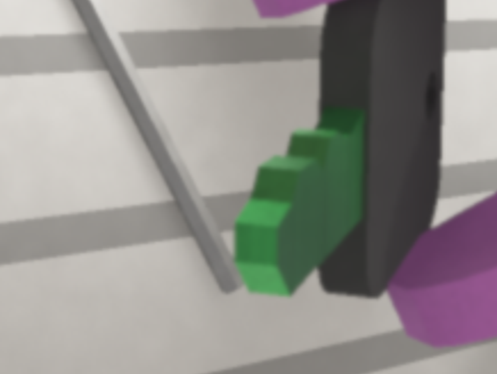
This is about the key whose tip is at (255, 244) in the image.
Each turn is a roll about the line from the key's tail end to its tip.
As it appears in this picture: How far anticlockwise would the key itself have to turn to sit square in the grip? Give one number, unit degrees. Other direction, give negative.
25
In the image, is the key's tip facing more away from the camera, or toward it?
Toward
